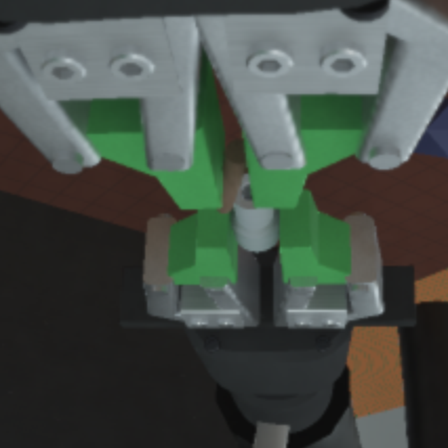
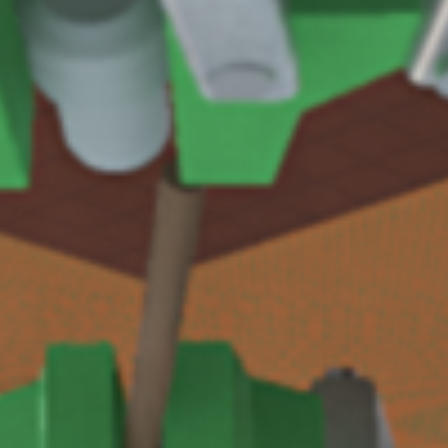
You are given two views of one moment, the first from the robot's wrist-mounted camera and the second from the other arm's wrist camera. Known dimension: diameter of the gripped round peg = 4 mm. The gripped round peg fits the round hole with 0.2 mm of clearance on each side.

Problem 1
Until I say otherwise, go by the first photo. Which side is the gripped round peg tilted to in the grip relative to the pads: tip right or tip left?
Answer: Left

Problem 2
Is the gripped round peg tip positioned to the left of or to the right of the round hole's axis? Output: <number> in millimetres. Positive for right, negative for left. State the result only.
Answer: -6.5

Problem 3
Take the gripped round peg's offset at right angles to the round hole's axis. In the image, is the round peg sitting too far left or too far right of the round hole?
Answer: Left

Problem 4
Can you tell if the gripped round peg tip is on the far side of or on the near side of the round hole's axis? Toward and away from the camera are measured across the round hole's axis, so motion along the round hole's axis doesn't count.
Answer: Near side

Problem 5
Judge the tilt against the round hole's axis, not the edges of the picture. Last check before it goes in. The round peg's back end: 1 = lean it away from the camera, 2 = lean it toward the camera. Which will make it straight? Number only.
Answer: 1
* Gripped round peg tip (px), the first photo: (224, 204)
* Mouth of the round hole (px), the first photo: (251, 191)
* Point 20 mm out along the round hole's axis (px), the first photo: (244, 147)
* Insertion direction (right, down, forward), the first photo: [-0.03, 0.36, 0.93]
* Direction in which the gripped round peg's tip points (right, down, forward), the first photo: [-0.19, 0.10, 0.98]
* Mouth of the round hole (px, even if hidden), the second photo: (117, 122)
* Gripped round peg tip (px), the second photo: (184, 174)
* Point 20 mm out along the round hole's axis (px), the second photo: (134, 214)
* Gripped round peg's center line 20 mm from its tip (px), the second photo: (162, 309)
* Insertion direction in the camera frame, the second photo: [0.00, -0.37, -0.93]
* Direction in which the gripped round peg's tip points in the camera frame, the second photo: [0.15, -0.60, -0.78]
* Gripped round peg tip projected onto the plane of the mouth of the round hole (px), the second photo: (183, 165)
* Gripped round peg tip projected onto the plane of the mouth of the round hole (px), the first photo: (225, 208)
